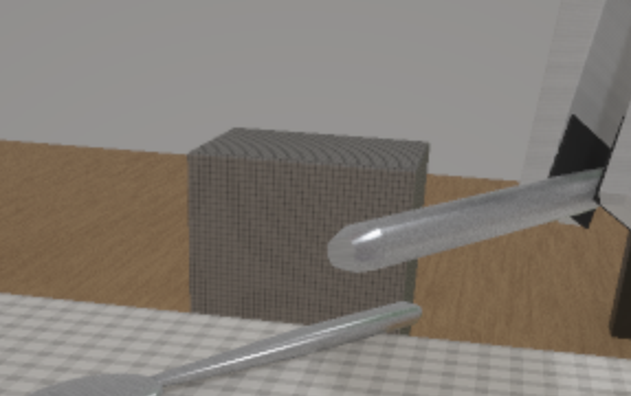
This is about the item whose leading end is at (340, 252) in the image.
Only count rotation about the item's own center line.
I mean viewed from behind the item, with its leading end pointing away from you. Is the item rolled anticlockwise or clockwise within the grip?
clockwise

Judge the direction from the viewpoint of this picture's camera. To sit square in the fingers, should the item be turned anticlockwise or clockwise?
clockwise

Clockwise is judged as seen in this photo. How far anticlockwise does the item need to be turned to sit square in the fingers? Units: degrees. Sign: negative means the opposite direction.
-13
